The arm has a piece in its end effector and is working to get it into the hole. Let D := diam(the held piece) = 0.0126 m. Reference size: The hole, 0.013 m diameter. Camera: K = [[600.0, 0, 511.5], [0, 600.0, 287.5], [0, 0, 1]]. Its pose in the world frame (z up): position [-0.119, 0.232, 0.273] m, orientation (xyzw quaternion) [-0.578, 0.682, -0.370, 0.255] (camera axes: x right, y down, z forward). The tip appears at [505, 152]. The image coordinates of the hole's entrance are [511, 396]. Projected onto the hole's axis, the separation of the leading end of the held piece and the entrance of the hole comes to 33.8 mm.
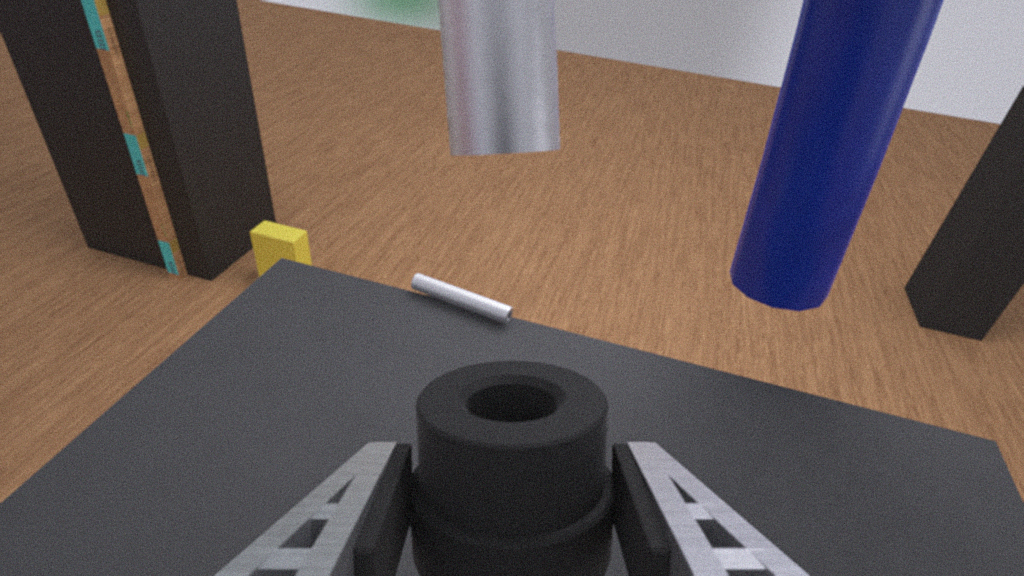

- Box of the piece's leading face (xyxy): [450, 149, 560, 155]
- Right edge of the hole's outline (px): [558, 396]
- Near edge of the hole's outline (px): [512, 418]
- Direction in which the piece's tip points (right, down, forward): [0.06, 0.97, 0.24]
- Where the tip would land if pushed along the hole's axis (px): [506, 418]

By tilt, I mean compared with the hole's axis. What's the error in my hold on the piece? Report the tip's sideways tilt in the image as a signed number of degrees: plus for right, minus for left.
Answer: 3°

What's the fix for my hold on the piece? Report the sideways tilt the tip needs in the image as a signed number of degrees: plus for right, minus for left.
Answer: -3°

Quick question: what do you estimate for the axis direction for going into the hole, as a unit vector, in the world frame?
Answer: [-0.37, 0.00, -0.93]

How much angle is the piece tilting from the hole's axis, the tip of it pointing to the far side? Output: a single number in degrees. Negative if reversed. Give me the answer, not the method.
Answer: -2

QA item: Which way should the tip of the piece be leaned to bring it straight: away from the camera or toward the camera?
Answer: The tip should be leaned 2° away from the camera.

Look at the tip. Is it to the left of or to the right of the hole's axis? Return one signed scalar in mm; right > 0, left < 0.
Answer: -0.8

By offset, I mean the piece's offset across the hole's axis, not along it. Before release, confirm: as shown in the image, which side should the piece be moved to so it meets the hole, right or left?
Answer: Right

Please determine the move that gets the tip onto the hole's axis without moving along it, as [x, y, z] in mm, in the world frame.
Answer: [5.8, -2.2, -2.3]

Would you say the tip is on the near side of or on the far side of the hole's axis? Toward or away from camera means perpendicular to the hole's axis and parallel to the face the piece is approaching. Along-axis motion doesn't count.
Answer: Near side

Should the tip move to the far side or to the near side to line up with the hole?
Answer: Far side

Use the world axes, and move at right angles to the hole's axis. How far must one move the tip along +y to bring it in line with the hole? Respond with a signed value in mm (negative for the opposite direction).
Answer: -2.2
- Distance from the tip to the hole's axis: 6.6 mm
